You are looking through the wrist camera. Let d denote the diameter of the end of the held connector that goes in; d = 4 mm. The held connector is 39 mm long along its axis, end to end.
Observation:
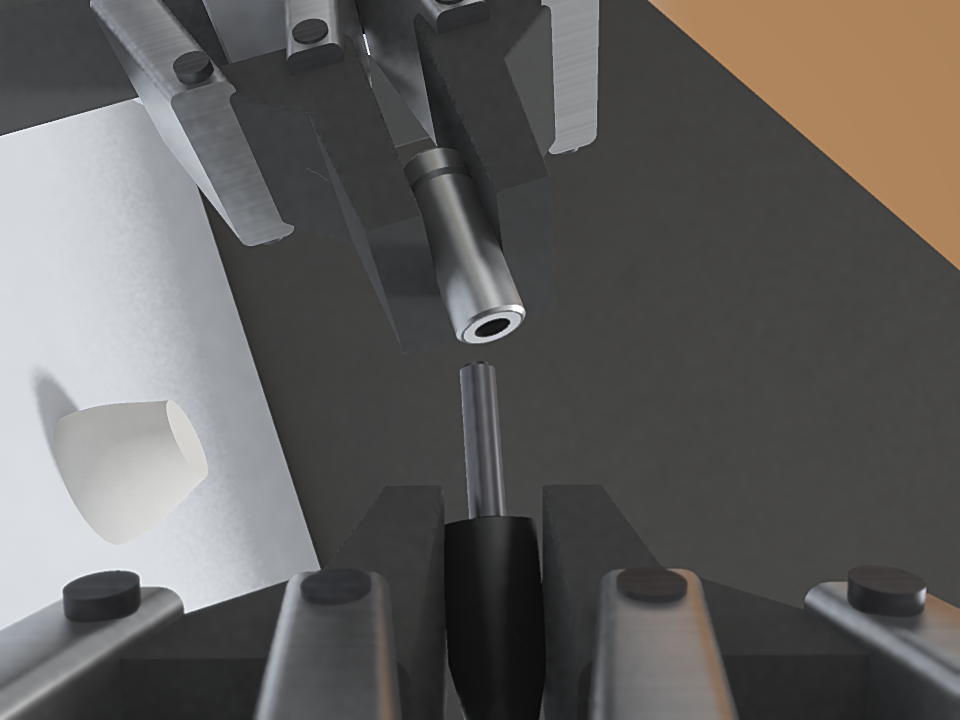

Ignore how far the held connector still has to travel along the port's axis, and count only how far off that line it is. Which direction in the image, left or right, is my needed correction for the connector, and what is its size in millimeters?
Right, 3 mm
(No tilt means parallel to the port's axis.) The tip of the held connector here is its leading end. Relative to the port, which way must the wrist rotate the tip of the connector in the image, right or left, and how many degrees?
Left, 14.9 degrees
